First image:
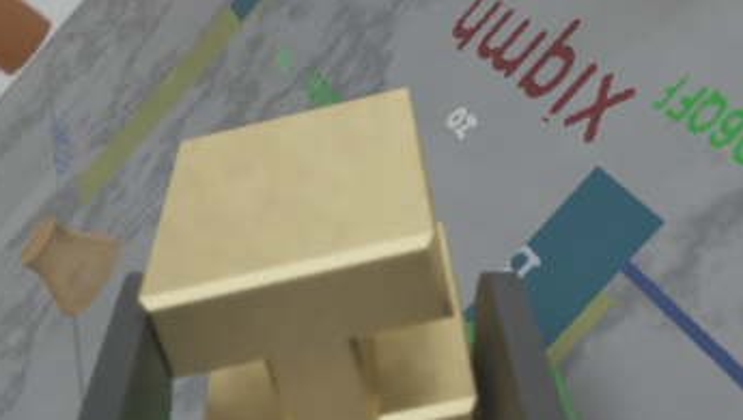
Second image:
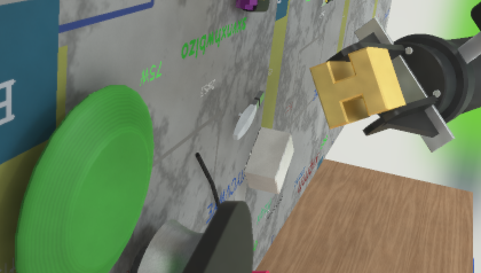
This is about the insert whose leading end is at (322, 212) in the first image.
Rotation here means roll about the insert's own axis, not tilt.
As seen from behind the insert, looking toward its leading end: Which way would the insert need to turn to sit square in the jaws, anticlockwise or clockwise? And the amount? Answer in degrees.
14.7° clockwise
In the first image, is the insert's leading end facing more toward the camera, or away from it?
Away
